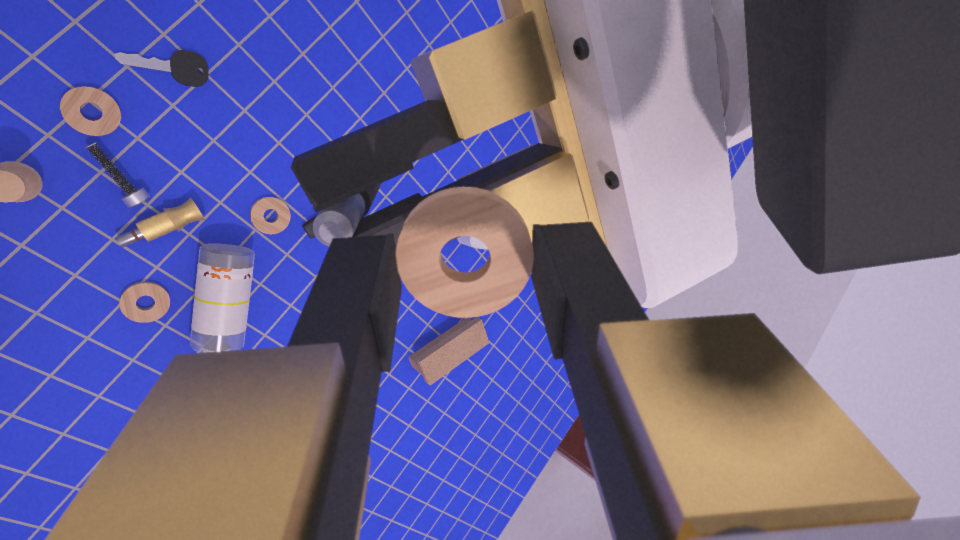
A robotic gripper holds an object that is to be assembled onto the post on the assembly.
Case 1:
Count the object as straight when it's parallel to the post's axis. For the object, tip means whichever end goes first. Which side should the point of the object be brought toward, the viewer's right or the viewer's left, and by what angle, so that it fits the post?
The viewer's left, 2°
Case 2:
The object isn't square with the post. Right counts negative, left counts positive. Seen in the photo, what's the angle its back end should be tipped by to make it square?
-2°
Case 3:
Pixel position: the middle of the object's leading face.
[465, 250]
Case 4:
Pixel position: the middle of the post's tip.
[331, 232]
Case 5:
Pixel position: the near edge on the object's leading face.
[486, 189]
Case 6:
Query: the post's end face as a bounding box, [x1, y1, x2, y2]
[319, 221, 342, 243]
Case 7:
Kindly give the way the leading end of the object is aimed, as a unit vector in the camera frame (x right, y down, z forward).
[-0.02, -0.45, 0.89]
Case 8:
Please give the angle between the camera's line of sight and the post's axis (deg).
26°
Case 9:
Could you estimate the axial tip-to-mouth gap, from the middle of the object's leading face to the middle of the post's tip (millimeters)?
11 mm
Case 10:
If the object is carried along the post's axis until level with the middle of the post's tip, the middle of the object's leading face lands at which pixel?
[463, 231]
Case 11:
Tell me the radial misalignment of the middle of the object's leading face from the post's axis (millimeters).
32 mm
